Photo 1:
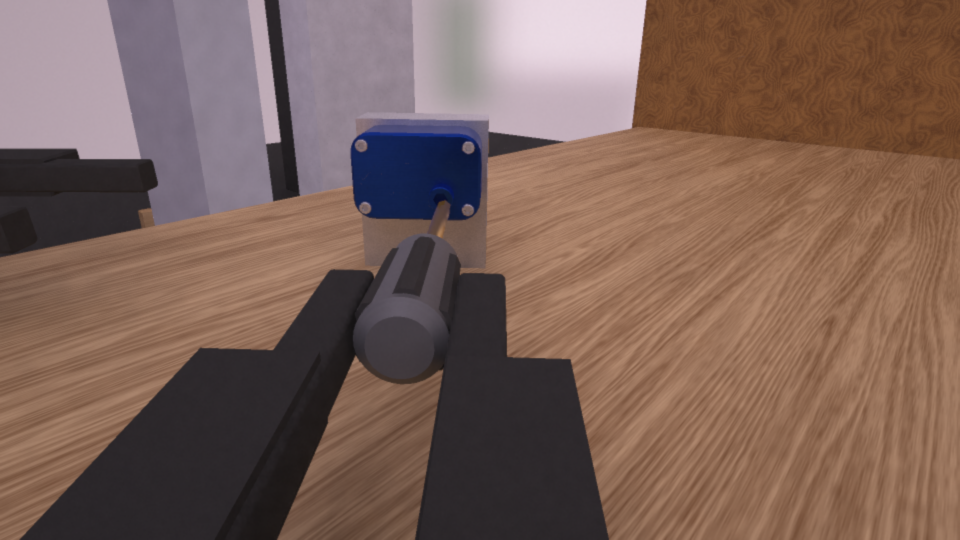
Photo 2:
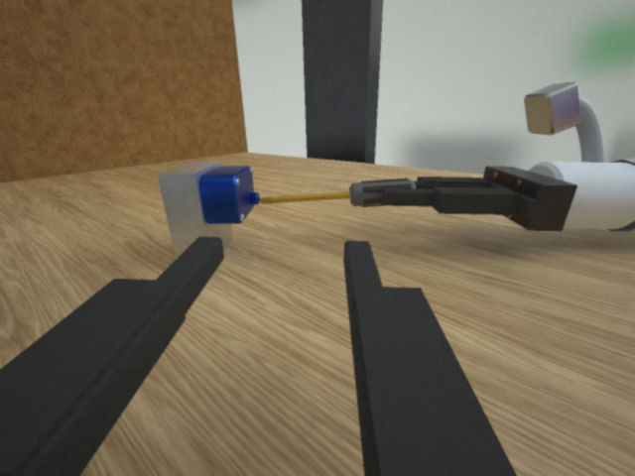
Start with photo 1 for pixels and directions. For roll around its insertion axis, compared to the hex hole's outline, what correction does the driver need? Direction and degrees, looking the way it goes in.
Clockwise 17°
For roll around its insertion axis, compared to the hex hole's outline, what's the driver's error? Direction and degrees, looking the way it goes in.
Counterclockwise 17°
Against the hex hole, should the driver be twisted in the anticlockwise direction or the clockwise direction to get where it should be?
clockwise
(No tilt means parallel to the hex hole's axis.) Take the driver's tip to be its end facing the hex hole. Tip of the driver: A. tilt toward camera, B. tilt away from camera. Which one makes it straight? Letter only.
A
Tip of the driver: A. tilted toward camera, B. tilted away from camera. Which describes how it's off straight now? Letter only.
B
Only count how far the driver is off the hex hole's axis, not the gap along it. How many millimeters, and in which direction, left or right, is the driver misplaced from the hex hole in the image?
2.4 mm, right
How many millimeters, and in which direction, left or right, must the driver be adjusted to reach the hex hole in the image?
2.4 mm, left
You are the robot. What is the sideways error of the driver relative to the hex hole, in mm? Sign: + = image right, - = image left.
+2.4 mm
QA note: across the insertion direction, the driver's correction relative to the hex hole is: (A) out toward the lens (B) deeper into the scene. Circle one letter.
A
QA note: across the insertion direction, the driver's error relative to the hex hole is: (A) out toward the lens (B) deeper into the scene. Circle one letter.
B
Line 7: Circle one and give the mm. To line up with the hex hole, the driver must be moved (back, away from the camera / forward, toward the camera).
Forward, toward the camera, 1.9 mm
